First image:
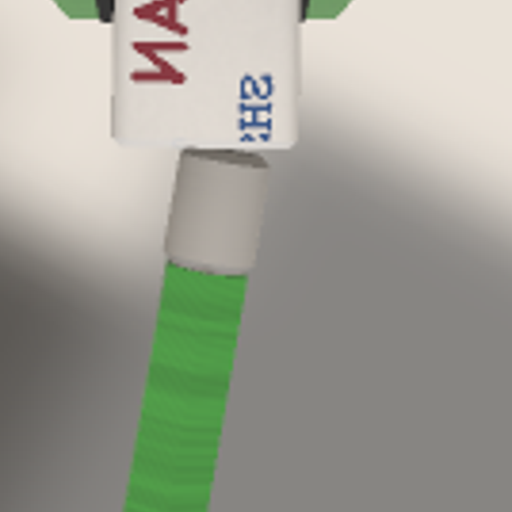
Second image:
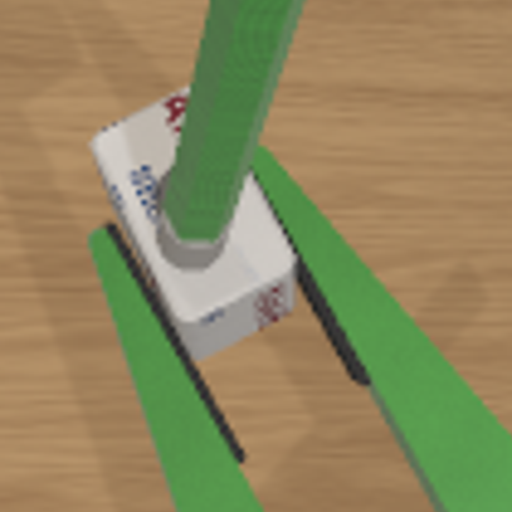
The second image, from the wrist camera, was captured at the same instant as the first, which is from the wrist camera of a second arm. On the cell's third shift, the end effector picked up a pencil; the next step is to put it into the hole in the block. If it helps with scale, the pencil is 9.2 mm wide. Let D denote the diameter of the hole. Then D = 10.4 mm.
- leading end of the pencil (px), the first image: (226, 150)
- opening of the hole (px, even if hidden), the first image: (196, 139)
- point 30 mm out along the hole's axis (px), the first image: (190, 433)
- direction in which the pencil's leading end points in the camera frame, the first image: [0.17, -0.98, 0.07]
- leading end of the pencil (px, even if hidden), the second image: (190, 240)
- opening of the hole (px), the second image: (191, 197)
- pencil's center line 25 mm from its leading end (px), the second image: (208, 175)
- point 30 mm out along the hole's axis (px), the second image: (178, 130)
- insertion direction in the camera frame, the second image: [0.01, 0.40, 0.91]
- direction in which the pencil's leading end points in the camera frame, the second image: [-0.13, 0.46, 0.88]
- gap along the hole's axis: 0.7 mm
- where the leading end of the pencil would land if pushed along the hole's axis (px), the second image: (190, 241)
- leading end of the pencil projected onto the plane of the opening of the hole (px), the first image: (227, 143)
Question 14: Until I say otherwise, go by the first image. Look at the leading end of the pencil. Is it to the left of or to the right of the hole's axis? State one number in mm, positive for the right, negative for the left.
3.1
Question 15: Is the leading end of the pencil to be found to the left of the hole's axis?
no
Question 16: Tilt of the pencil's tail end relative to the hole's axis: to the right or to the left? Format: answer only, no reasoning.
left
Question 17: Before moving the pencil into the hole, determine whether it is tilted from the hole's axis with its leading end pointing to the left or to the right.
right
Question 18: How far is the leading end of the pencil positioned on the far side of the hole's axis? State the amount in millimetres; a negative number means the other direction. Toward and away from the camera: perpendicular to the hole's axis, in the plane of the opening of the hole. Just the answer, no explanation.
-5.2
